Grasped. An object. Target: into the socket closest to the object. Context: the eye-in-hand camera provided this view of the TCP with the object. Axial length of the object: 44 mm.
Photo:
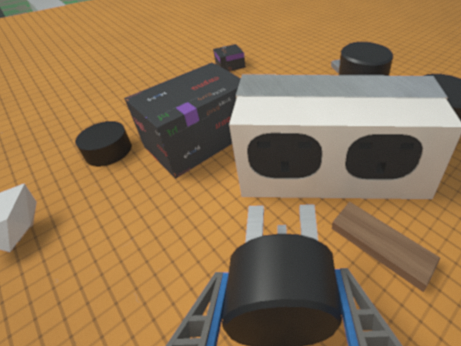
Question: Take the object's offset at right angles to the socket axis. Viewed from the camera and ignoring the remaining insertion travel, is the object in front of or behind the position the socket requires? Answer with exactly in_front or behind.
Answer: behind
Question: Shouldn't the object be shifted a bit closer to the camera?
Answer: Yes
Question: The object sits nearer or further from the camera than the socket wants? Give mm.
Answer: Further, 1.6 mm.
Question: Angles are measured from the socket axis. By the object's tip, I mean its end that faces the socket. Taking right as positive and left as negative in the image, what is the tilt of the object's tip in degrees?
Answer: -3°
